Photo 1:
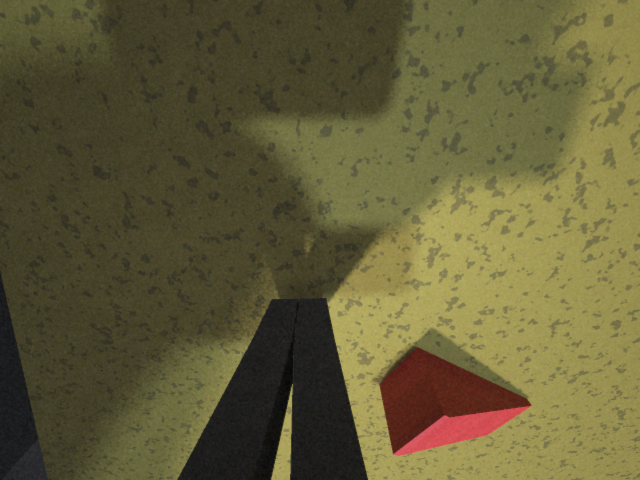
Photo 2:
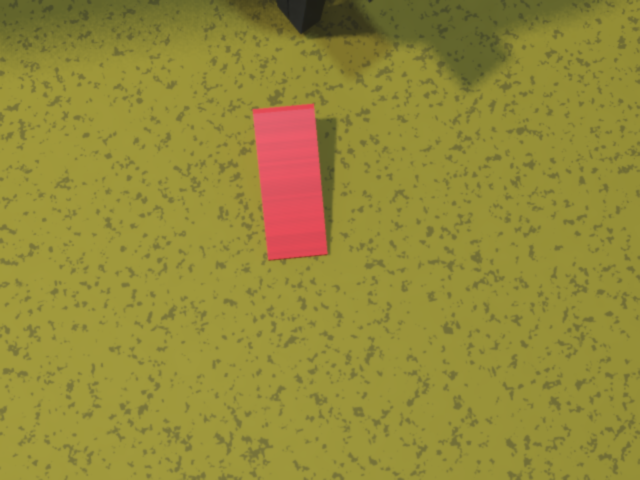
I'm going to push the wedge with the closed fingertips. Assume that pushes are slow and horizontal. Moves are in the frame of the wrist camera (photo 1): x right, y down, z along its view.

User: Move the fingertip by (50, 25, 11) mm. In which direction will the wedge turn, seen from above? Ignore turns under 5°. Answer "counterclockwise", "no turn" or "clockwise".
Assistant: clockwise
